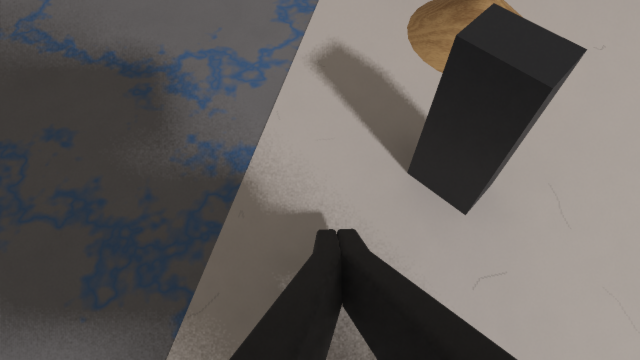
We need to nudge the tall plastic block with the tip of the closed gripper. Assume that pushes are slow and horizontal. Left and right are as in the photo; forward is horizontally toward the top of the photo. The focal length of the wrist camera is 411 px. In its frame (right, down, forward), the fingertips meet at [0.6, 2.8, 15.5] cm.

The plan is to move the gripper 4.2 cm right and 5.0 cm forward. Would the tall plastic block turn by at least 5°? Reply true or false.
true

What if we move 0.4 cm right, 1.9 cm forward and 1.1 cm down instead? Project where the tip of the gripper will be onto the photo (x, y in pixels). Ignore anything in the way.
[343, 222]

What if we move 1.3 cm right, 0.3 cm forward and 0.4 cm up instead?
[370, 244]
